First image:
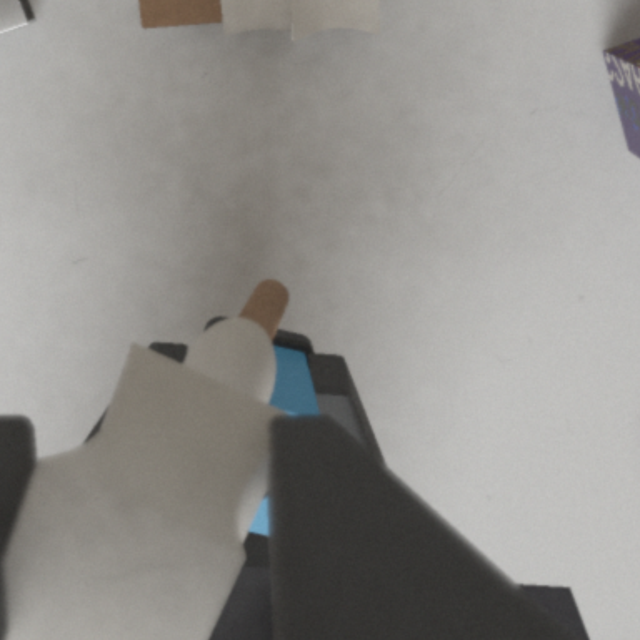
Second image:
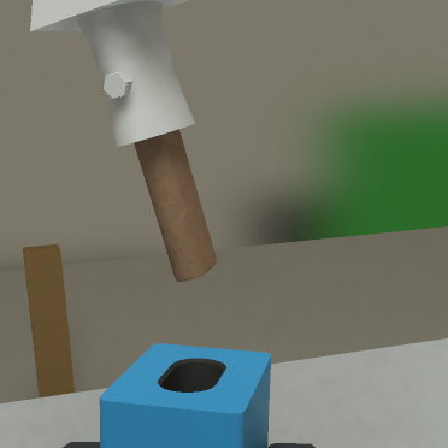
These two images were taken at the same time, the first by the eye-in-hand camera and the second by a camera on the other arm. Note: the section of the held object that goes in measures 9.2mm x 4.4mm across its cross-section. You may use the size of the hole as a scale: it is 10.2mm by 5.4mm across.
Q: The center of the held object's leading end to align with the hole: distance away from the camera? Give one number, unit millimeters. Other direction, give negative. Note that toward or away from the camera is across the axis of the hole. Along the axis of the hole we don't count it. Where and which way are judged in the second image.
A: -25.8
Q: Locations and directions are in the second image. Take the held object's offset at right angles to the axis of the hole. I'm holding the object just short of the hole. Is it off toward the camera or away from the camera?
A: It's off away from the camera.
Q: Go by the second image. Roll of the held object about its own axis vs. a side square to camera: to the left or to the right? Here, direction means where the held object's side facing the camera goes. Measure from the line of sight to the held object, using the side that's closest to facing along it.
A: Left
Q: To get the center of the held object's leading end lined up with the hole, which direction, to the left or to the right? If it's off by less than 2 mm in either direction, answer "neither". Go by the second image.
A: neither
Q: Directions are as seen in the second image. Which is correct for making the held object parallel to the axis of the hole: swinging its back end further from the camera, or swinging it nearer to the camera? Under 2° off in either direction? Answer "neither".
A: neither
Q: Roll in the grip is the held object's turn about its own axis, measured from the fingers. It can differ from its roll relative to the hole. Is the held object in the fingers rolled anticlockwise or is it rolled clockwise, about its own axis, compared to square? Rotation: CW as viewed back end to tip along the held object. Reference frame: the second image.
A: Clockwise
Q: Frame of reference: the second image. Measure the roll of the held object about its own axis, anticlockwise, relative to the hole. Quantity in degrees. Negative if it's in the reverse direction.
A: -5
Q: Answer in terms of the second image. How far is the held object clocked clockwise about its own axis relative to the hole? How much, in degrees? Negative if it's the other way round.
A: 5
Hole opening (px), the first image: [254, 469]
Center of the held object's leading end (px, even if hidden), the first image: [265, 311]
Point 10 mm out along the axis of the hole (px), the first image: [259, 513]
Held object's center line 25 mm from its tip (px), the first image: [210, 409]
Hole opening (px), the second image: [192, 374]
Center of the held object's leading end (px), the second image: [196, 271]
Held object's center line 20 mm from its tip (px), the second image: [154, 128]
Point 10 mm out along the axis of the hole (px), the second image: [194, 282]
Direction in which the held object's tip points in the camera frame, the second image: [0.27, 0.93, 0.23]
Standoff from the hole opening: 5.8 mm
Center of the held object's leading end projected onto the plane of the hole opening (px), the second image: [196, 311]
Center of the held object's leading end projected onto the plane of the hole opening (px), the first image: [262, 292]
